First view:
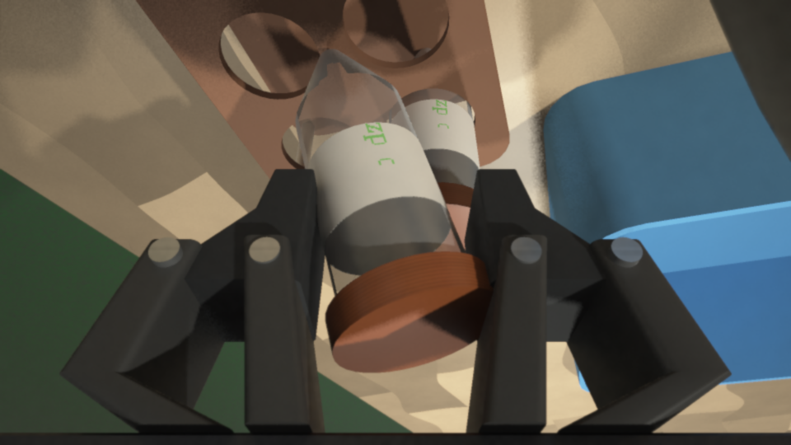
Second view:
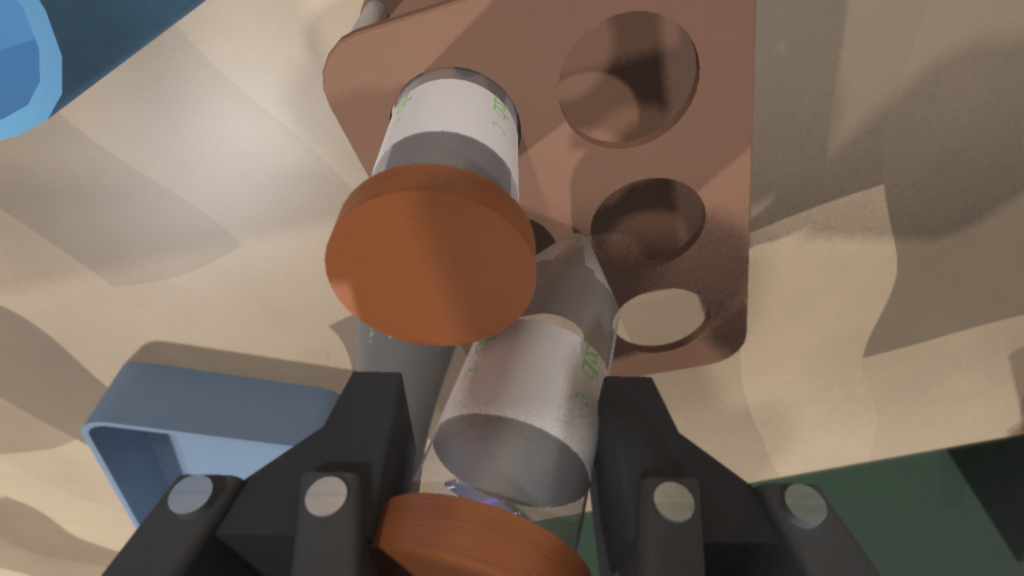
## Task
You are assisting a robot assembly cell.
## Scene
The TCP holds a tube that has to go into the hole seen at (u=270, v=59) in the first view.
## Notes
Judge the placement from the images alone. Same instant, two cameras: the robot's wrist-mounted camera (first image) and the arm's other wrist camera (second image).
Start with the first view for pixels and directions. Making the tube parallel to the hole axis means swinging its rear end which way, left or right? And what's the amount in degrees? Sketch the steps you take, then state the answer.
Tip at (331, 59)
50 mm back along its center line: (381, 217)
If it were straight, that would be at (310, 220)
The difference has a component of 68.7 px right
At about 5.27 px/mm, that's 68.7 / 5.27 = 13.0 mm
Its rear end leans asin(13.0 / 50) = 15° that way, so its tip points left
Answer: left, 15 degrees

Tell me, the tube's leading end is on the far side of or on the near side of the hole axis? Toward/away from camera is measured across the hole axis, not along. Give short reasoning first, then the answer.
The first view: tip at (331, 59), hole at (270, 59)
The second view: tip at (576, 244), hole at (647, 226)
Let g be the gap along the axis, d the offset away from the first view's camera, and s the offset to the right in the first view
s ≈ 14.5 mm
In the first view it looks -4.4 mm out along the axis: 0.6 g + 0.8 d - 0.07 s = -4.4
In the second view it looks -0.7 mm out along the axis: 0.64 g - 0.58 d - 0.5 s = -0.7
Solving: g = 3.8 mm, d = -7.1 mm
Answer: near side
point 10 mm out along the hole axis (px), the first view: (264, 84)
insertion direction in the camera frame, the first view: [0.00, -0.79, 0.61]
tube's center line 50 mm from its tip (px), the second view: (518, 433)
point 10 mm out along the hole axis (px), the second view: (655, 255)
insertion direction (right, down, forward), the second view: [0.00, -0.70, 0.72]
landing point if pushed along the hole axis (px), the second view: (575, 233)
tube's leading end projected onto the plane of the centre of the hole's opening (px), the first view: (332, 50)

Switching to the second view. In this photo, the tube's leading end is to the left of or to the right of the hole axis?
left

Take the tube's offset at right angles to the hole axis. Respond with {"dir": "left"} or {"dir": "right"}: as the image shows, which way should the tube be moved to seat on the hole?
{"dir": "right"}
